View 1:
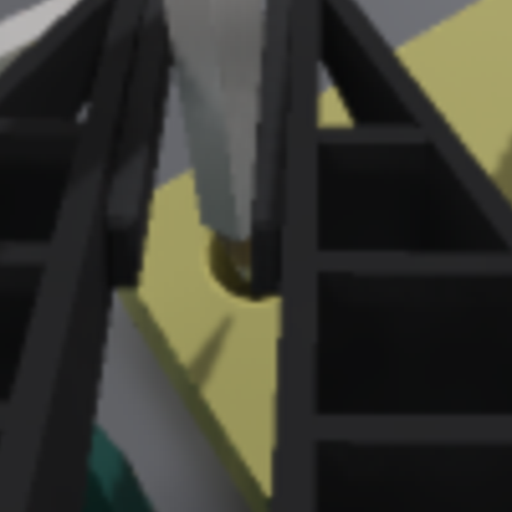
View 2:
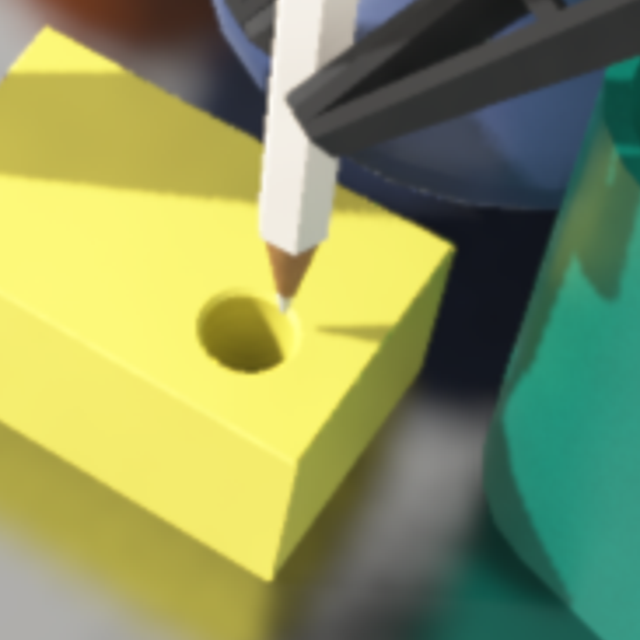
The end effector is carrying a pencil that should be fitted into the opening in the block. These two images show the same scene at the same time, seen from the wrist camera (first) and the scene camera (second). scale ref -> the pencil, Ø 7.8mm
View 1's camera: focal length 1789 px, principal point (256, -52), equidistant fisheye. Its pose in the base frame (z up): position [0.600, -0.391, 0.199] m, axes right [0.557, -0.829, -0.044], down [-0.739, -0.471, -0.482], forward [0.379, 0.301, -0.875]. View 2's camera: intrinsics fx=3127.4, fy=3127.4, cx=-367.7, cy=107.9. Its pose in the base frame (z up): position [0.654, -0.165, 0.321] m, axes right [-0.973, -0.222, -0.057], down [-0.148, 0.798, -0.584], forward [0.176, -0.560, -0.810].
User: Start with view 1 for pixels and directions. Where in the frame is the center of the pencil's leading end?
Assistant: (246, 275)
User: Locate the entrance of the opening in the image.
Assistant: (256, 252)
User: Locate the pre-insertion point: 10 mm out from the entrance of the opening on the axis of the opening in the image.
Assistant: (251, 218)
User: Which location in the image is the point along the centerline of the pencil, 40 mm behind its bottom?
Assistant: (224, 87)
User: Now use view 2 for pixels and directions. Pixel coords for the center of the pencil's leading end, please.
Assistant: (284, 311)
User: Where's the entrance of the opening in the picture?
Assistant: (248, 330)
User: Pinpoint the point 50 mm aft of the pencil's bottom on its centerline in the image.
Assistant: (313, 41)
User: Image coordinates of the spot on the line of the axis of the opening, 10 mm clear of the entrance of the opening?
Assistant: (258, 281)
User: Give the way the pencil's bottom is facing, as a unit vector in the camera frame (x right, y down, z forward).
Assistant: [0.11, 0.57, 0.82]
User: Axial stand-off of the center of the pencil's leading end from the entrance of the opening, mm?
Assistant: 3 mm
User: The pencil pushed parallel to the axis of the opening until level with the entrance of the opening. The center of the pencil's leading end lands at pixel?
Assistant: (281, 326)
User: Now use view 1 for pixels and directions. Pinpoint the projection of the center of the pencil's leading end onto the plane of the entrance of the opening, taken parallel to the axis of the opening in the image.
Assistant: (248, 285)
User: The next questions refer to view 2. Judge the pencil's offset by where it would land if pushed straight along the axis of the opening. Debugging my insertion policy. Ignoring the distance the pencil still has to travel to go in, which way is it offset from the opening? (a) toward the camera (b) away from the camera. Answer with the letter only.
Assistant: b
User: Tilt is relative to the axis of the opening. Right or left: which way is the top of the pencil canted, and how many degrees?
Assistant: Left, 3 degrees
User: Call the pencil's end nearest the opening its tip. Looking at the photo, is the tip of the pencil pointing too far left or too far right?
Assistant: It's pointing too far right.
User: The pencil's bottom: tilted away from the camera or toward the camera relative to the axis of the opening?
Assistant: Away
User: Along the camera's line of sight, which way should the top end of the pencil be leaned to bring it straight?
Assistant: Away from the camera
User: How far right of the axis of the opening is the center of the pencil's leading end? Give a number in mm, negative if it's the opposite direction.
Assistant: 3
